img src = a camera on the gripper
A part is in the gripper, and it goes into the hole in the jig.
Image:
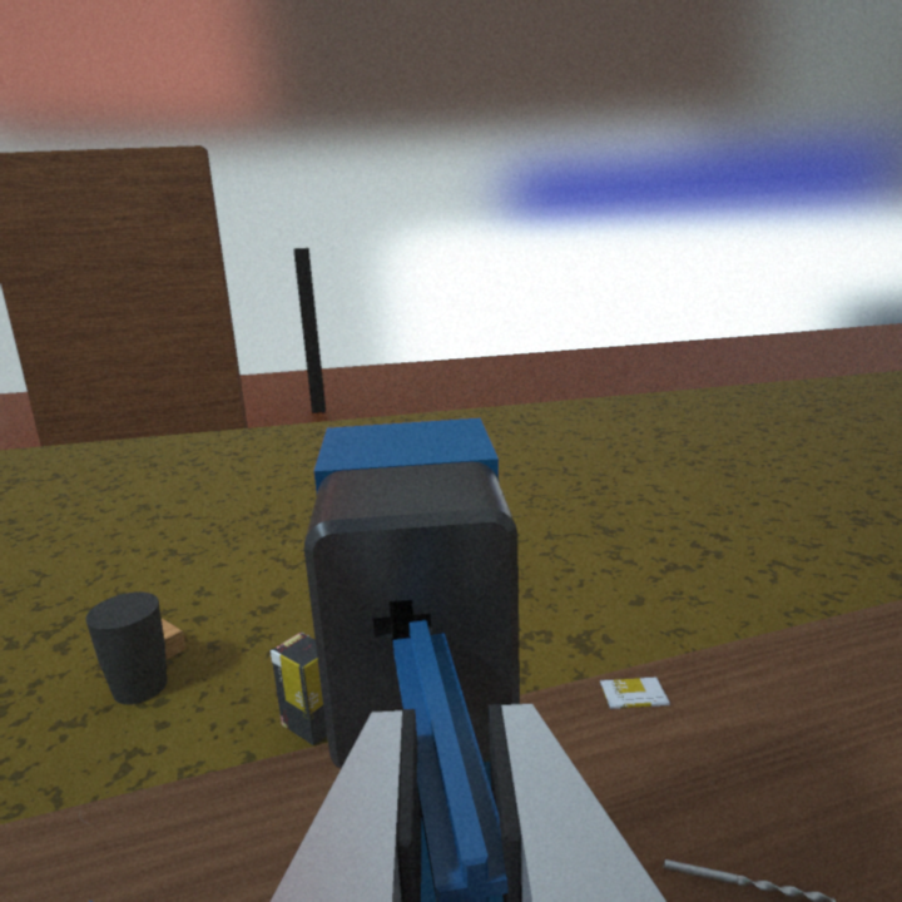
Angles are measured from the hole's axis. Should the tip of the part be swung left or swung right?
It should be swung right.
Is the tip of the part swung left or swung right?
It's swung left.
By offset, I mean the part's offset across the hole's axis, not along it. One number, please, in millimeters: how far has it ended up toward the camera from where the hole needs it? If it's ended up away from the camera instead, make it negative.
-2.3 mm
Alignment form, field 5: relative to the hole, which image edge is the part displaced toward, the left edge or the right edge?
Right edge
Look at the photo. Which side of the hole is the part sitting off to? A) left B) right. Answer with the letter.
B
